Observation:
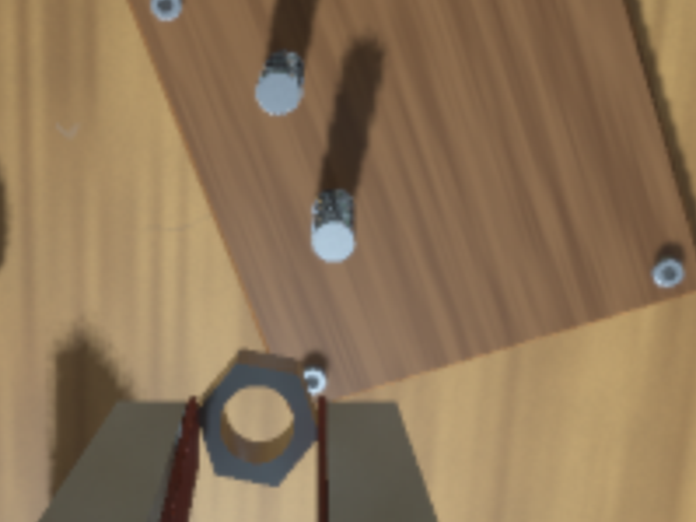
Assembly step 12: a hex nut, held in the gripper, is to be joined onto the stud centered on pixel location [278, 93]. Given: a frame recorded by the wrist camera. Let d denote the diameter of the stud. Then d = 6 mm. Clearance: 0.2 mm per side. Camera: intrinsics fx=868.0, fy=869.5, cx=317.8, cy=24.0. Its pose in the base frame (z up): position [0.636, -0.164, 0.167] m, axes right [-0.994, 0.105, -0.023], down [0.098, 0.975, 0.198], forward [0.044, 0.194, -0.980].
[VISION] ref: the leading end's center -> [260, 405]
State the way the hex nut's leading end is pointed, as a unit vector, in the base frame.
[0.06, 0.29, -0.96]
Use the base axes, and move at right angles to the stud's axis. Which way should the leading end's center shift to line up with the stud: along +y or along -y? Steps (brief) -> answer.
Move right ≈ -4.1 mm, along [-0.96, 0.28, 0.00]
Move farther from the camera ≈ -19.8 mm, along [0.28, 0.96, 0.00]
y: -4.1 × 0.28 + -19.8 × 0.96 = -20.2 mm
So: -y
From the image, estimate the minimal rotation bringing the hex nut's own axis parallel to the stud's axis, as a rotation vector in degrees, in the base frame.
[-17, 3, 0]
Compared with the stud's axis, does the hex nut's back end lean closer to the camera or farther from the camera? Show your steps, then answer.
Leading end at [260, 405]
10 mm back along its center line: [253, 446]
If it were straight, that would be at [249, 481]
The difference has a component of 31.6 px closer to the camera
At about 10.75 px/mm, that's 31.6 / 10.75 = 2.9 mm
Its back end leans asin(2.9 / 10) = 17° that way, so its leading end points farther from the camera
So: closer
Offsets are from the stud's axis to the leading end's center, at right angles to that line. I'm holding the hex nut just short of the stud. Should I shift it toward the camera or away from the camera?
I should shift it toward the camera.
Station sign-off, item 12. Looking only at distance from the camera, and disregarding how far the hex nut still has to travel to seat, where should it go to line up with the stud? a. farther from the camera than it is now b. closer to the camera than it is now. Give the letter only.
b
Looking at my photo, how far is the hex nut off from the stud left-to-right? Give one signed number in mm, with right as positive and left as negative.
+4.1 mm
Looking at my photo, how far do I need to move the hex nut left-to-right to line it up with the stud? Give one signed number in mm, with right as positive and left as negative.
-4.1 mm
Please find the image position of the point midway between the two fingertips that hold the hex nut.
[258, 429]
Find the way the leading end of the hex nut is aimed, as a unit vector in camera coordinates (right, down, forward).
[-0.01, 0.10, 1.00]
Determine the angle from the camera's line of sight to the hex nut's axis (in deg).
18 deg
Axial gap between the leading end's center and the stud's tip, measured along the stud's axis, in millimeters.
34.5 mm
